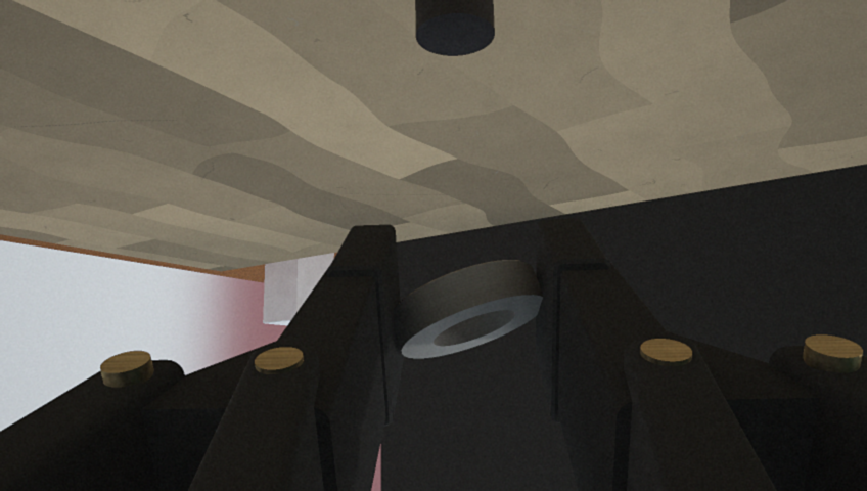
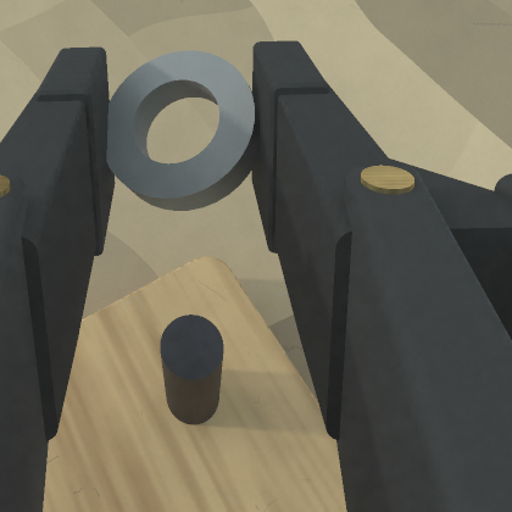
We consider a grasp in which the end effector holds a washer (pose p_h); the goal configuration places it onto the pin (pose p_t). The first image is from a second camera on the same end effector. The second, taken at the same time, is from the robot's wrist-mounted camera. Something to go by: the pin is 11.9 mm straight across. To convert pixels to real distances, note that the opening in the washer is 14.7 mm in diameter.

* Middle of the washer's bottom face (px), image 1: (462, 294)
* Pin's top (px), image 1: (455, 36)
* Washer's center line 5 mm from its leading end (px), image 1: (471, 321)
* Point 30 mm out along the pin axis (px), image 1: (460, 230)
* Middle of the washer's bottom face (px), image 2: (187, 136)
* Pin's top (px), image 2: (191, 346)
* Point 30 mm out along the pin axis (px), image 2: (190, 279)
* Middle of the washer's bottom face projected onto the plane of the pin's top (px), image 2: (189, 236)
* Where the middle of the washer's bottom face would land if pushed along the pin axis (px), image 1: (456, 101)
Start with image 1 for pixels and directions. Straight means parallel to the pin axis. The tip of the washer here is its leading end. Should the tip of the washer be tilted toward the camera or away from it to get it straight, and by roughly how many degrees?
Toward the camera, 10°
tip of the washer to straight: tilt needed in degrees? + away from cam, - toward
-10°
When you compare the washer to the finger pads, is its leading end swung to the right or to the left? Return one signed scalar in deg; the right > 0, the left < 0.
-18
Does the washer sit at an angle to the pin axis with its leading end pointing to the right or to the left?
Left
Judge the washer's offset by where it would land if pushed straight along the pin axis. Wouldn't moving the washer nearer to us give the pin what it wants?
Yes
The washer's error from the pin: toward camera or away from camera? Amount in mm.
Away from camera, 22.3 mm.
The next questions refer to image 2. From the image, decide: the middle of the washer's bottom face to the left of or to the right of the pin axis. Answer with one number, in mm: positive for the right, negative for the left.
-0.1
